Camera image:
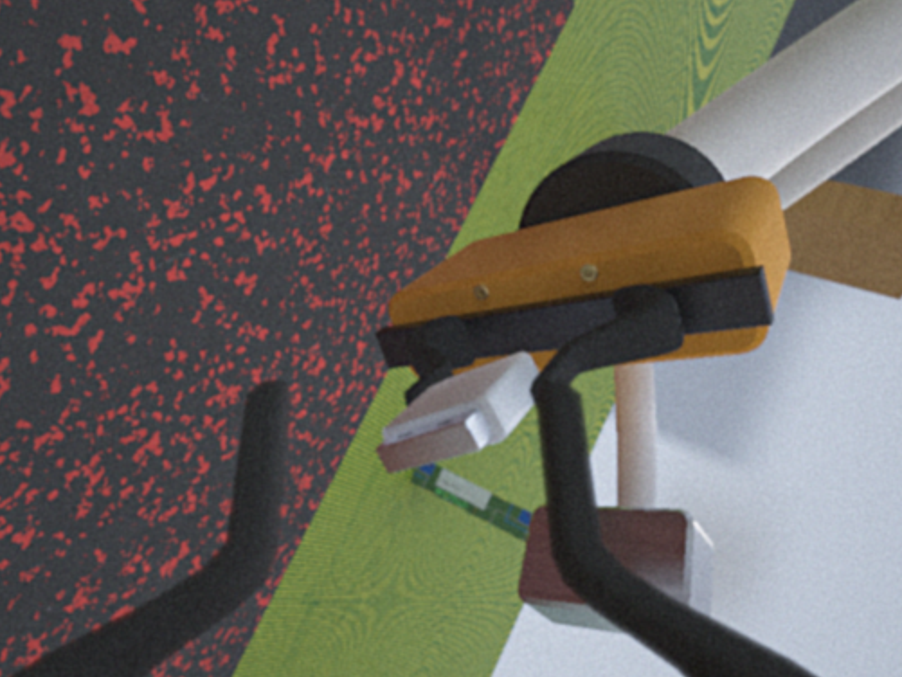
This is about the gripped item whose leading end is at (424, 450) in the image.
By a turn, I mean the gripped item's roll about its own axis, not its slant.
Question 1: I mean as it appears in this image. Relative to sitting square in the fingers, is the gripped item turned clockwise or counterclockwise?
counterclockwise
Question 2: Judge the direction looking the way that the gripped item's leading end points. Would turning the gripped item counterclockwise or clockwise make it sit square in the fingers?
counterclockwise
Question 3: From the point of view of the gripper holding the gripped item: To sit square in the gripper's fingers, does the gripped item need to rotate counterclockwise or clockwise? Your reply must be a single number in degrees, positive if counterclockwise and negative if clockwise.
11.8
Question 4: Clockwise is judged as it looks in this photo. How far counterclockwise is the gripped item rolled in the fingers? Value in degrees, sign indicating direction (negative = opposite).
11.8
